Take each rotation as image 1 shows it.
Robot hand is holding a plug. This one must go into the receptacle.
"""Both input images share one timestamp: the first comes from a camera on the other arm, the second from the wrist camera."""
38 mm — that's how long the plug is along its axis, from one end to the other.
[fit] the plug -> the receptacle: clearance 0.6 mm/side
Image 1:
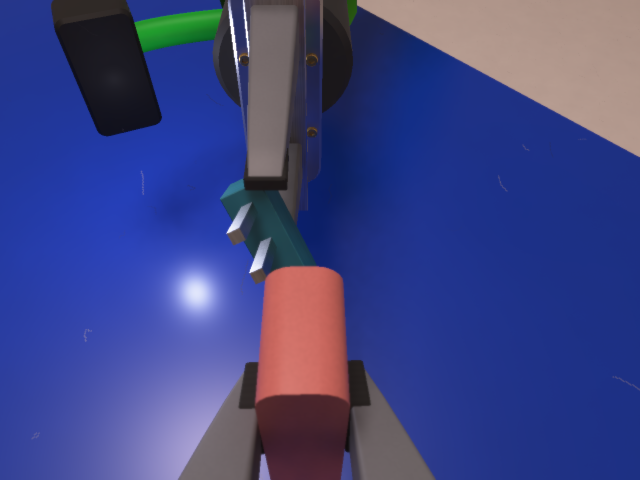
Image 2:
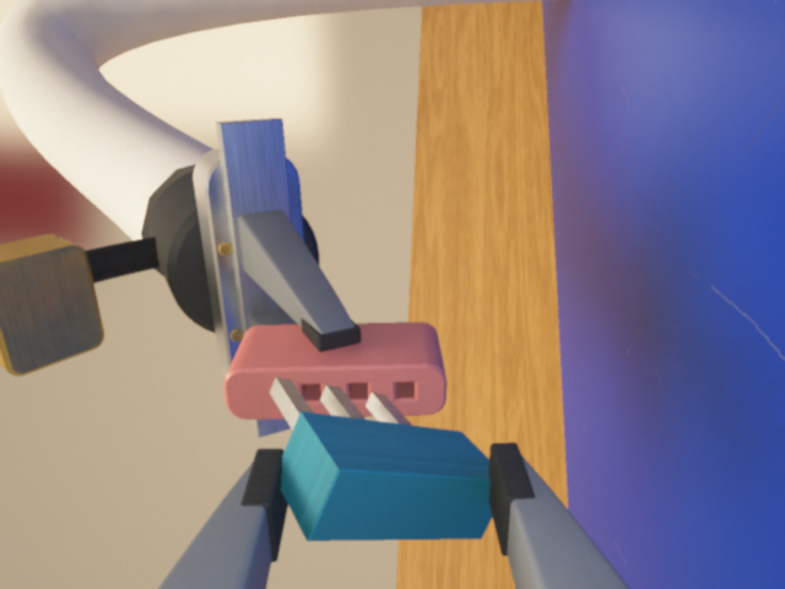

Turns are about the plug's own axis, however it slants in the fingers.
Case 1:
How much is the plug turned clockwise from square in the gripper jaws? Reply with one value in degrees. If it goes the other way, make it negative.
-26

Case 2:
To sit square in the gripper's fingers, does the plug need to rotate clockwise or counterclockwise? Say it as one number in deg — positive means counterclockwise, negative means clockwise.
-26

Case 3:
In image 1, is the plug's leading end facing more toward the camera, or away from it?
toward
